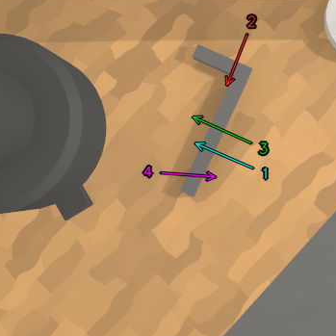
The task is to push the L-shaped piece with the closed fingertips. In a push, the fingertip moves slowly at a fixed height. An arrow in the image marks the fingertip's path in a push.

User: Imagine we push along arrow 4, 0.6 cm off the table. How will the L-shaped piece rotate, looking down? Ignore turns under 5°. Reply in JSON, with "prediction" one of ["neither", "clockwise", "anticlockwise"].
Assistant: {"prediction": "anticlockwise"}
